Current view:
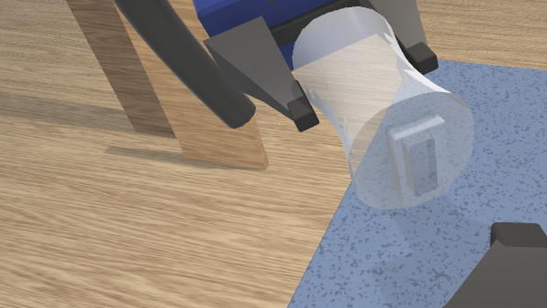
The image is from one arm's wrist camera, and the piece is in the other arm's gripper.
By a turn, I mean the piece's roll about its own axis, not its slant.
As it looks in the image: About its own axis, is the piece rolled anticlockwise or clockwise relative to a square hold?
Clockwise
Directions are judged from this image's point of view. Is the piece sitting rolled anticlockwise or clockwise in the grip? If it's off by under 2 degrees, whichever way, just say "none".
Clockwise
